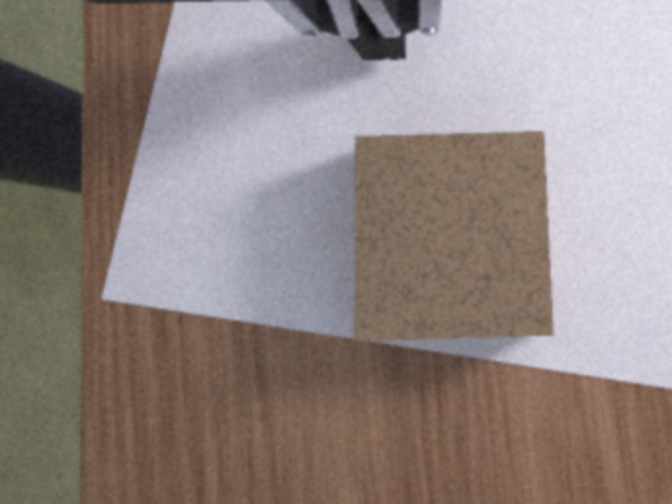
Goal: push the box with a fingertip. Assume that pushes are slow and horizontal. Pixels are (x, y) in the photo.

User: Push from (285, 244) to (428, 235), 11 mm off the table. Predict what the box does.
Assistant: It slides along with almost no turn.
